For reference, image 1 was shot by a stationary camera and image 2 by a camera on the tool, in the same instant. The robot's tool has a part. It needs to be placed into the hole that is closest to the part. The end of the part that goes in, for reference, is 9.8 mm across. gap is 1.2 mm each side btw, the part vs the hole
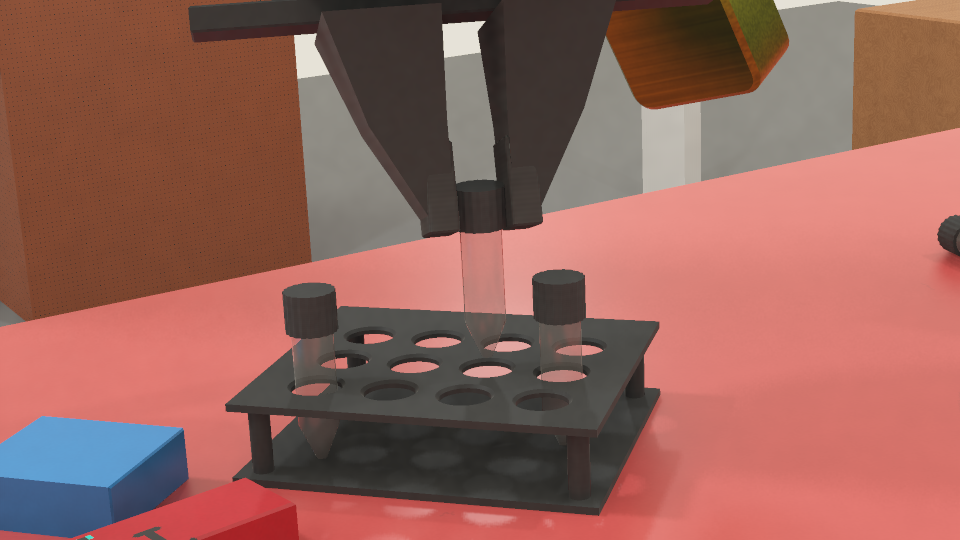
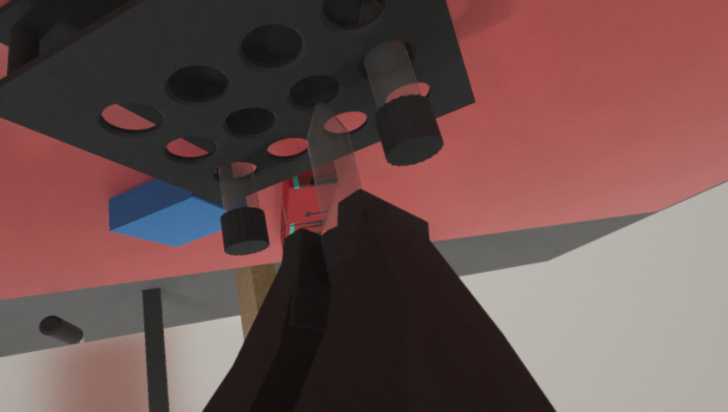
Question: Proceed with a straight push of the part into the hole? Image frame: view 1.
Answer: Yes. It's lined up and straight, so guide it straight in.
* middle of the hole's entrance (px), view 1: [487, 367]
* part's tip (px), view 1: [487, 356]
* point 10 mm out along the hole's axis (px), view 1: [485, 327]
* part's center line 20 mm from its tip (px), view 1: [483, 275]
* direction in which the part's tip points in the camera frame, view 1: [0.05, 0.96, 0.28]
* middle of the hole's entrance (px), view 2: [315, 94]
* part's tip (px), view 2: [320, 105]
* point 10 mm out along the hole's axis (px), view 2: [324, 130]
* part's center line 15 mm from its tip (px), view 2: [333, 162]
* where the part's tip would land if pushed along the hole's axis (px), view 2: [317, 94]
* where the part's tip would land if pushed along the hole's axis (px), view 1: [488, 368]

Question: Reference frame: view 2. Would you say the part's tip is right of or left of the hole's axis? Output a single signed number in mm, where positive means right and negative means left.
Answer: 0.5
